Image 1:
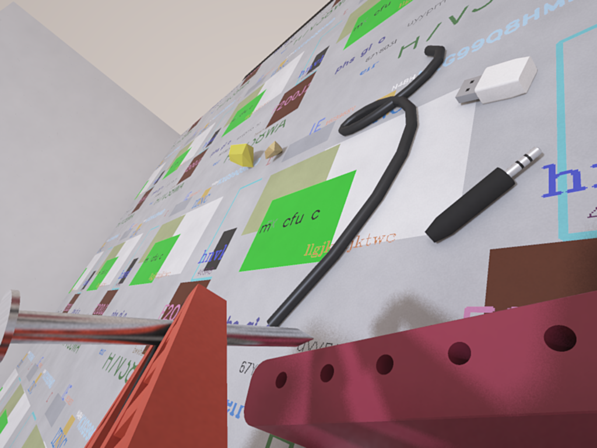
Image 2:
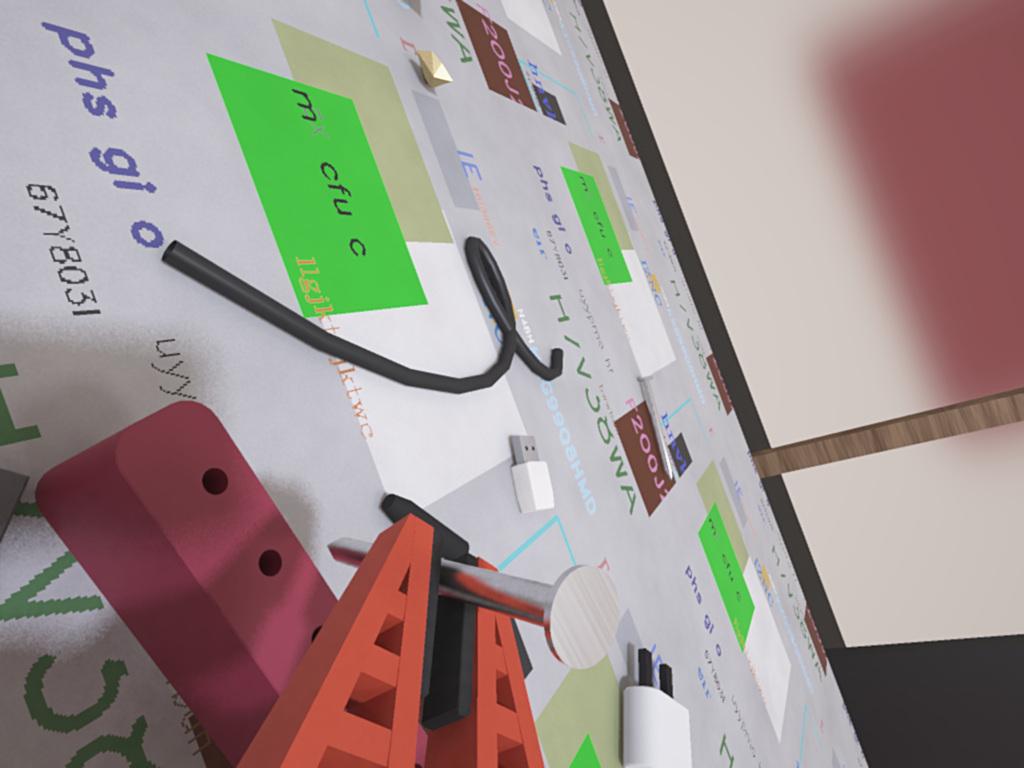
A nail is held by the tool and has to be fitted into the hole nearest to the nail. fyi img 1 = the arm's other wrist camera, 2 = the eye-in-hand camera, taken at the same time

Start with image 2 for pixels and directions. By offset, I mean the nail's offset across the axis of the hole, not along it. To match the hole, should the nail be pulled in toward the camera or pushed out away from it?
Pulled in
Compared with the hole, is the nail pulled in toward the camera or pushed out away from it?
Pushed out
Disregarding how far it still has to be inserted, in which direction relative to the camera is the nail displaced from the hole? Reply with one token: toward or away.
away
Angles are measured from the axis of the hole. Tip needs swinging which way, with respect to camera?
Toward the camera.
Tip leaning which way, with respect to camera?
Away from the camera.
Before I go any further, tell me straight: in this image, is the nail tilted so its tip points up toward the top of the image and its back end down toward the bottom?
Yes
